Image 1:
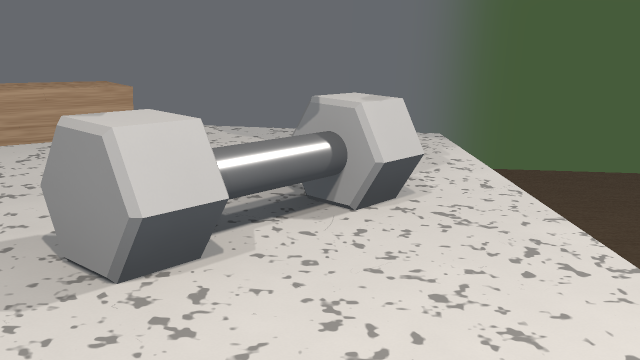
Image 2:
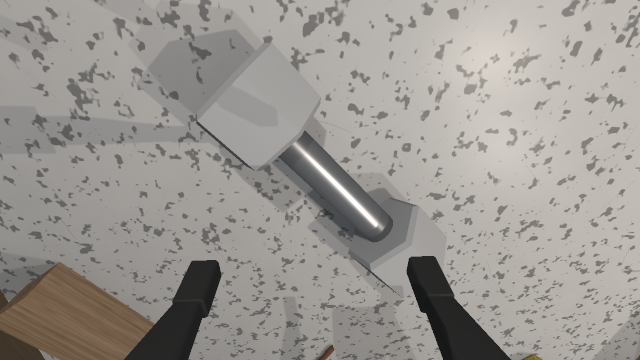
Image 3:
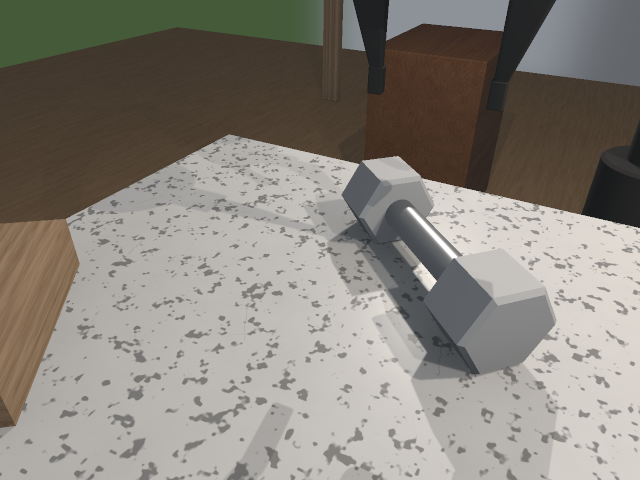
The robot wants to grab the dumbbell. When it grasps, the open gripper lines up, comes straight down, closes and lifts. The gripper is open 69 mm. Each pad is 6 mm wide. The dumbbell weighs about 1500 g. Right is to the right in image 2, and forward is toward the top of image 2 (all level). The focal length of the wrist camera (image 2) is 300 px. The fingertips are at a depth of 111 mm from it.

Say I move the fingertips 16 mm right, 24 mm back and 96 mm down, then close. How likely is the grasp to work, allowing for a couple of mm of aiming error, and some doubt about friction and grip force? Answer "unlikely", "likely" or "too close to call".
unlikely

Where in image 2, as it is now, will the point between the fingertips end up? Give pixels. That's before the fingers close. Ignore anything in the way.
(336, 187)

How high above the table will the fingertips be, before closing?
30 mm
